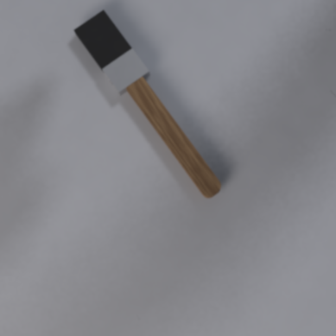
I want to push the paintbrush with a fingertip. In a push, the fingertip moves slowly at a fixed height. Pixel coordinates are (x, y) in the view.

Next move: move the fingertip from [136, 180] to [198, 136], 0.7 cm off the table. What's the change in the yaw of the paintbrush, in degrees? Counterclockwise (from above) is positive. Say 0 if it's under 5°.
16
